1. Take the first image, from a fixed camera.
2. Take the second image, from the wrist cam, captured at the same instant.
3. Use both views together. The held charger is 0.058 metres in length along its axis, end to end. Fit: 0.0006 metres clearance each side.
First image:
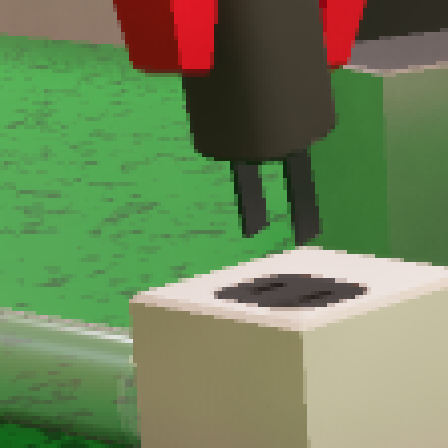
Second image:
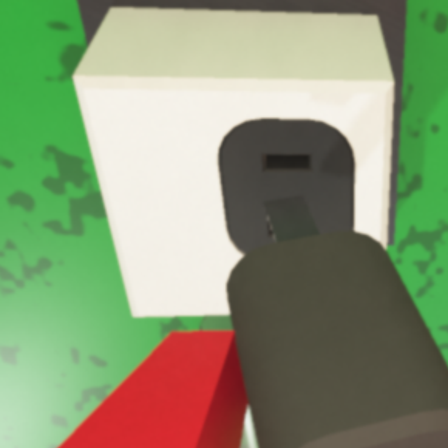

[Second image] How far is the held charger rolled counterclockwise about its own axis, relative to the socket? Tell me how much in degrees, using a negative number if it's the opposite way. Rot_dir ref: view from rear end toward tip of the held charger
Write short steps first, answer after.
Across its tip, its midline runs from (270, 239) to (308, 232)
Matched to the socket, that would run from (269, 238) to (308, 234)
So it's rolled about 5° counterclockwise
Final answer: 5

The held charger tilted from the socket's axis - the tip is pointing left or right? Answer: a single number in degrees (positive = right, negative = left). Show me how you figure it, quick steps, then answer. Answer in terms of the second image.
Tip at (289, 236)
30 mm back along its center line: (329, 348)
If it were straight, that would be at (288, 359)
The difference has a component of 40.8 px right
At about 7.55 px/mm, that's 40.8 / 7.55 = 5.4 mm
Its rear end leans asin(5.4 / 30) = 10° that way, so its tip points left
Final answer: -10

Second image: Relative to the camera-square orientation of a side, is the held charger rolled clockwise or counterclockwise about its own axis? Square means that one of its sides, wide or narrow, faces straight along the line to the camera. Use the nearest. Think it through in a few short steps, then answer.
Across its tip, its midline runs from (270, 239) to (308, 232)
Square to the camera, that would run from (270, 242) to (307, 230)
So it's rolled about 9° clockwise
Final answer: clockwise

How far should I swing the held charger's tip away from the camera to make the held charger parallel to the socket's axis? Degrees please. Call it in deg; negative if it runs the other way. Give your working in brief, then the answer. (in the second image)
If it were straight, the held charger would be seen about 33° from end-on
It's seen about 31° from end-on
Its rear end leans 33 - 31 = 2° towards the camera, so its tip points away from the camera
Final answer: -2

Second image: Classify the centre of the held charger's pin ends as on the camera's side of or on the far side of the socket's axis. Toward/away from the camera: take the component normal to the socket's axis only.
far side

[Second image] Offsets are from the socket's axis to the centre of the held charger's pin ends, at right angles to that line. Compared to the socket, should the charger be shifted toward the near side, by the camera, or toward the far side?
Toward the near side, 1.4 mm.
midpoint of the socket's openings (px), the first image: (290, 291)
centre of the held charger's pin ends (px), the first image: (282, 236)
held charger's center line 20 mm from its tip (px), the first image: (265, 134)
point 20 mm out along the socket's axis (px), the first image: (284, 185)
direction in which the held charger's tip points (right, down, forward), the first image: [0.16, 0.85, 0.50]
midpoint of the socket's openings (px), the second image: (289, 196)
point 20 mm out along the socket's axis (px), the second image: (288, 263)
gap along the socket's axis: 10.2 mm
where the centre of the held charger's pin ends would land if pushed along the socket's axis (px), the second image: (289, 203)
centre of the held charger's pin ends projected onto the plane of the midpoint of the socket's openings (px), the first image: (285, 290)

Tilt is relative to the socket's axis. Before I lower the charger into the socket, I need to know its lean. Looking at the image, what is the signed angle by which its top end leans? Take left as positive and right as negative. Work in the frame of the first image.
6°
